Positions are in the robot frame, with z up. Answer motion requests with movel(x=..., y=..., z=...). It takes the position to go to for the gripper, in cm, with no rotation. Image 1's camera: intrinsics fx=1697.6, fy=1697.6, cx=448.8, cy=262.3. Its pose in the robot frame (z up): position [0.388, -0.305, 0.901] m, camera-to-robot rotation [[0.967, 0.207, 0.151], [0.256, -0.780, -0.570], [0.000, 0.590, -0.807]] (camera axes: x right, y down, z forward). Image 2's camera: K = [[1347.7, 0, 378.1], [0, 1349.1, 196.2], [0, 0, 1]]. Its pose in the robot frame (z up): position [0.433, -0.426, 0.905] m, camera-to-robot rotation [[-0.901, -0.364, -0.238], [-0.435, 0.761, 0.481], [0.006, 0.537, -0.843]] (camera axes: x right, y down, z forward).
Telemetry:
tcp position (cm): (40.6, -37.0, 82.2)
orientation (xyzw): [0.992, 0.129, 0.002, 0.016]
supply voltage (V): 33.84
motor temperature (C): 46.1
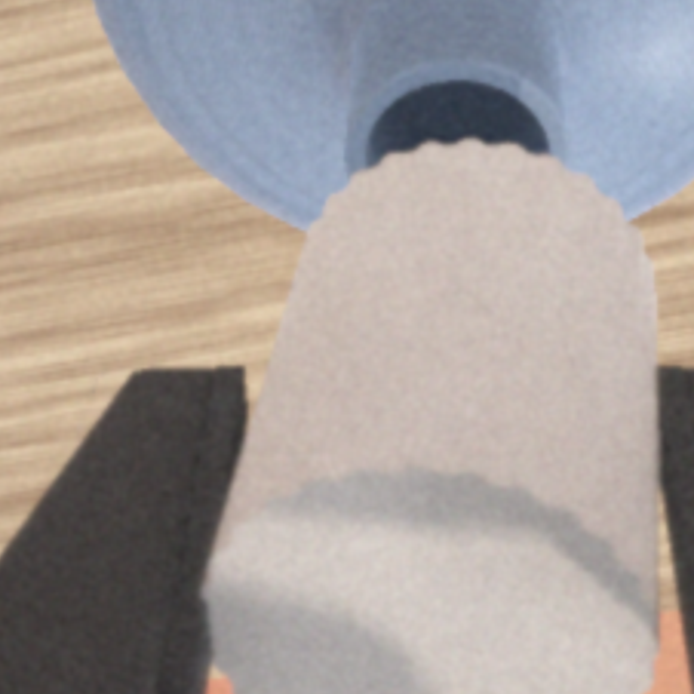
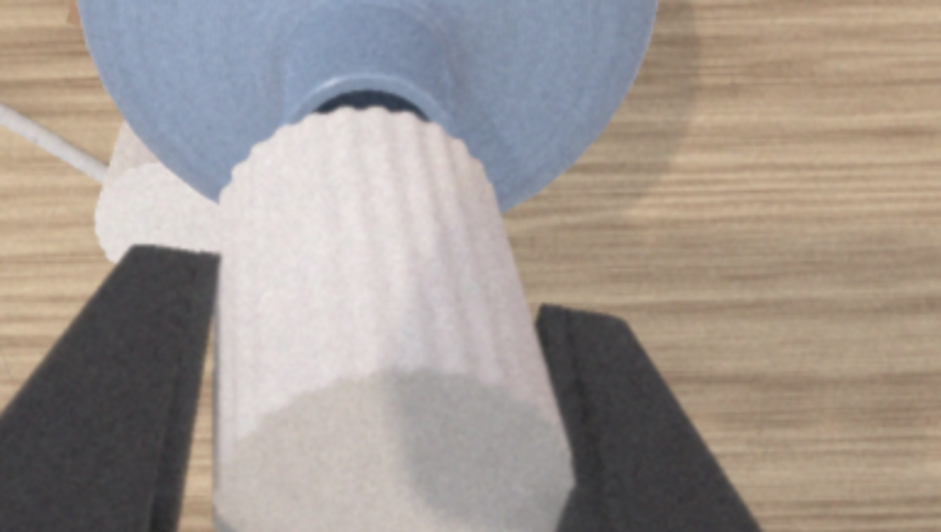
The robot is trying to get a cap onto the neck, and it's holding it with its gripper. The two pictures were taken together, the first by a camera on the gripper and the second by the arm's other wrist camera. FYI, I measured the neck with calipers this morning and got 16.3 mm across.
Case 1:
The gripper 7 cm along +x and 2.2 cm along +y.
movel(x=47.6, y=-34.8, z=82.2)
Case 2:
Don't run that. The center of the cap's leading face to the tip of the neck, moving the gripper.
movel(x=40.5, y=-36.9, z=80.8)
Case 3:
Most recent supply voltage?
33.84 V
